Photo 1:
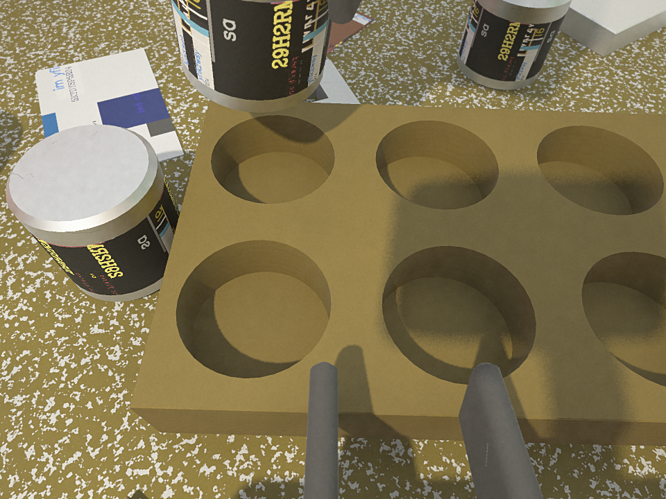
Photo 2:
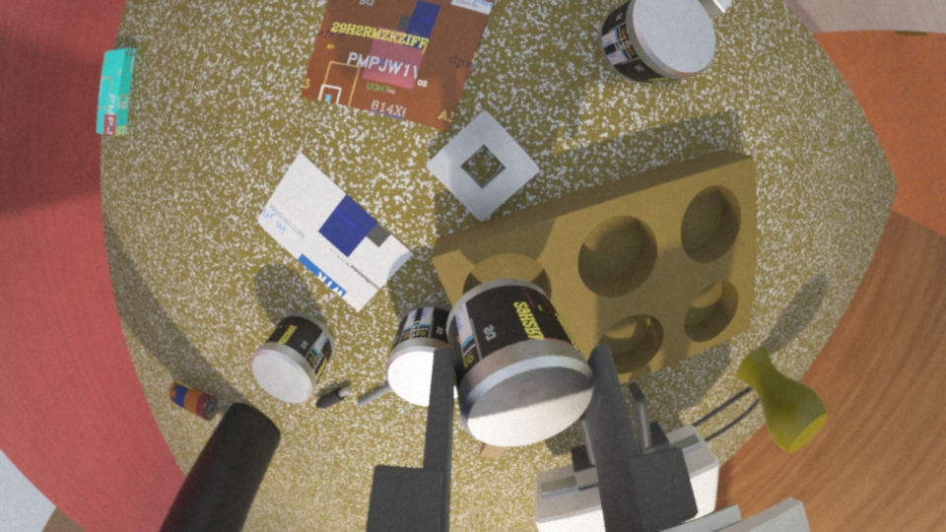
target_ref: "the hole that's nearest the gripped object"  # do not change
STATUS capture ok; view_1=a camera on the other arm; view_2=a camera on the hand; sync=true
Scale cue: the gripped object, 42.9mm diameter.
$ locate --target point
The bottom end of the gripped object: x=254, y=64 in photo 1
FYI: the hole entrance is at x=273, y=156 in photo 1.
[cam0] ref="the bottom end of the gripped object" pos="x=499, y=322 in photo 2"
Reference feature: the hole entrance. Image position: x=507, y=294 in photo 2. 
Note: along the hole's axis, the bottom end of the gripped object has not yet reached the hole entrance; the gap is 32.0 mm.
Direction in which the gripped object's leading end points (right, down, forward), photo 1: [-0.15, 0.44, 0.88]
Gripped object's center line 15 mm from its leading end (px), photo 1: x=254, y=21
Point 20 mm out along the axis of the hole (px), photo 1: x=268, y=111
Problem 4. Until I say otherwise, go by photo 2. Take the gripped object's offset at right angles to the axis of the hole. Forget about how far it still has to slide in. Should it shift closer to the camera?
No
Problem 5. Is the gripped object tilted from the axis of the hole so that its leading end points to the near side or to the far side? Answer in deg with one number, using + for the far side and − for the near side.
-6
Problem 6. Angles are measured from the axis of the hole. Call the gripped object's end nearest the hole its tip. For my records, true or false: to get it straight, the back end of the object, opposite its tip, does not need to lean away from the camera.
True
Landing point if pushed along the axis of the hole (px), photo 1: x=264, y=141
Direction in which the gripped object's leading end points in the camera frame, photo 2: [-0.16, -0.47, 0.87]
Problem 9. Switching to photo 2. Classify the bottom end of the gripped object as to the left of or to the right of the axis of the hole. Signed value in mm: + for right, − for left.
-5.1
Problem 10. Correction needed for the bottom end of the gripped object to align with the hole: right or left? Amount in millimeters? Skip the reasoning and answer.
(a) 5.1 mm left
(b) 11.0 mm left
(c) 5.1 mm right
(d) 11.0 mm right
c
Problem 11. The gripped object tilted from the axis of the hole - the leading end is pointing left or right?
Left
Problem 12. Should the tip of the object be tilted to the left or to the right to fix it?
The tip should be tilted to the right.
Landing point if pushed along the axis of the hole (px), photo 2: x=495, y=285
